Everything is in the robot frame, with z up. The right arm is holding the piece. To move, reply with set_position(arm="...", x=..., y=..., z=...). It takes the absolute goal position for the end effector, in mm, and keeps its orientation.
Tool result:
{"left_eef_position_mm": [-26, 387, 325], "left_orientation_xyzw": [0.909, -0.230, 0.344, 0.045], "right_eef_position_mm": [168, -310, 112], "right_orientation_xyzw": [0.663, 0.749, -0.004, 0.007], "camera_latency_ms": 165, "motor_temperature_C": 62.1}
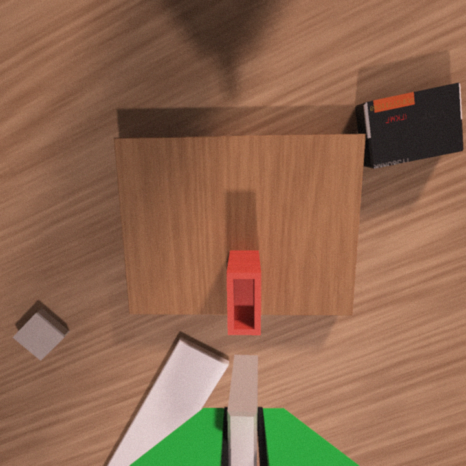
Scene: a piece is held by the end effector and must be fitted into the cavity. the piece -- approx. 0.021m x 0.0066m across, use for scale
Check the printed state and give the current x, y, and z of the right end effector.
[168, -310, 112]
